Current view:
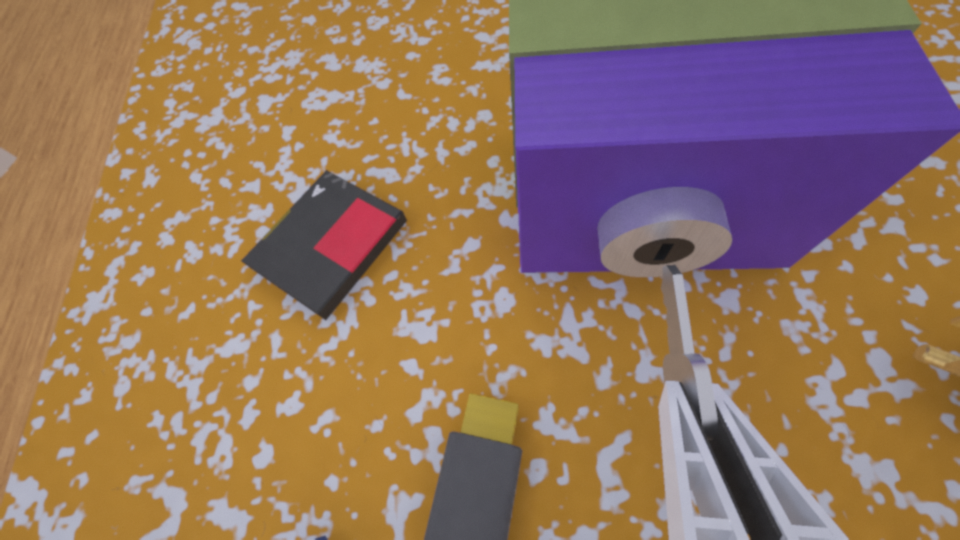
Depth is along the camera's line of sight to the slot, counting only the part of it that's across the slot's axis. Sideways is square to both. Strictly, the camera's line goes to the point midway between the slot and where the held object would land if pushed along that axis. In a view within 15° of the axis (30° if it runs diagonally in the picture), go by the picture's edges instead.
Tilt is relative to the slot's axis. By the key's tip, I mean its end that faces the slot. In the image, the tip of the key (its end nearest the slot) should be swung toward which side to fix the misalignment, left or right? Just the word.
left

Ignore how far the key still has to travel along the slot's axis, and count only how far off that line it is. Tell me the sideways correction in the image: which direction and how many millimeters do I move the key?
Left, 0.7 mm

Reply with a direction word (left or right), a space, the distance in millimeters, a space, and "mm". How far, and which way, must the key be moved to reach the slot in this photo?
left 0.7 mm

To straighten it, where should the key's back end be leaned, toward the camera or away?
It should be leaned toward the camera.
